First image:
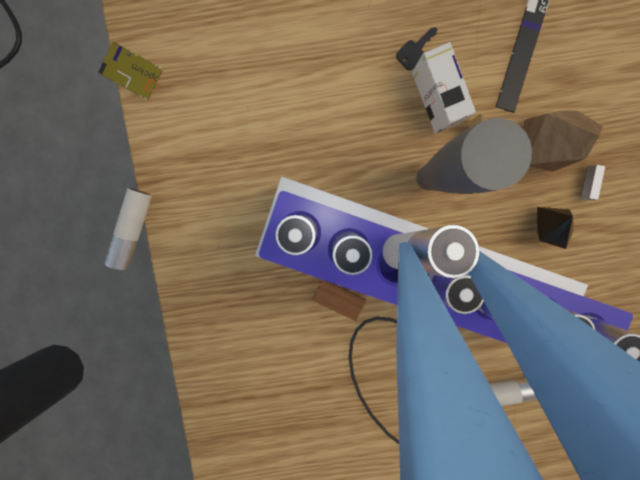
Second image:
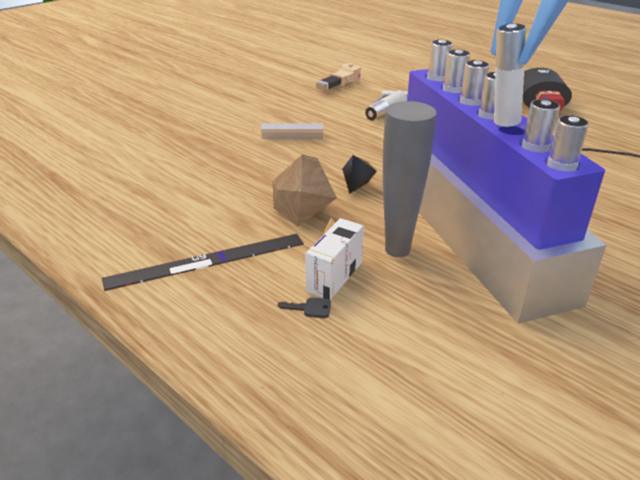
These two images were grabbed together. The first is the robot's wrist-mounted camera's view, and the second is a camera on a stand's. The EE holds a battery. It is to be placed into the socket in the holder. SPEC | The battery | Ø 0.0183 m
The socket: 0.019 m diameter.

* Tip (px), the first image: [399, 251]
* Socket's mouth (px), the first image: [397, 266]
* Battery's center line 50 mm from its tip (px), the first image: [437, 251]
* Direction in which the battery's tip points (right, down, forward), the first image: [-0.09, 0.02, 1.00]
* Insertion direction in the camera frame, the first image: [0.00, -0.09, 1.00]
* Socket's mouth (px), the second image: [512, 128]
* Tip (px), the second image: [507, 121]
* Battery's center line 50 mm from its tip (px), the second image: [510, 50]
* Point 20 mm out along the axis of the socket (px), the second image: [518, 101]
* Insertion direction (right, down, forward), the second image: [-0.01, 0.82, 0.57]
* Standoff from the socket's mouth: 8 mm
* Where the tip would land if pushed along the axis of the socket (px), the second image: [505, 131]
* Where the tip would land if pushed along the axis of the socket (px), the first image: [396, 249]
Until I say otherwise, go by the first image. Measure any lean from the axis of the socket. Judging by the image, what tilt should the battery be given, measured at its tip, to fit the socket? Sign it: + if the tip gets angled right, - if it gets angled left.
5°
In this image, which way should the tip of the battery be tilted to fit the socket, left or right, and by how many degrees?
Right, 5 degrees
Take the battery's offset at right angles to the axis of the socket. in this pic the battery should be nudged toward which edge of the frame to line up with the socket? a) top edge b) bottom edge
b
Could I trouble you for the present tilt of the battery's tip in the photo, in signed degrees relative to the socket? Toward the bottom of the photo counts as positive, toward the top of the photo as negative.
+6°
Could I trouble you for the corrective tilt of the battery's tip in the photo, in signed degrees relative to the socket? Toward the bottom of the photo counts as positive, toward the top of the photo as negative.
-6°
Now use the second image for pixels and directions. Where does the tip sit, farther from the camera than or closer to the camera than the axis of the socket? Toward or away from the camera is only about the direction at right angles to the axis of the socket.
Closer
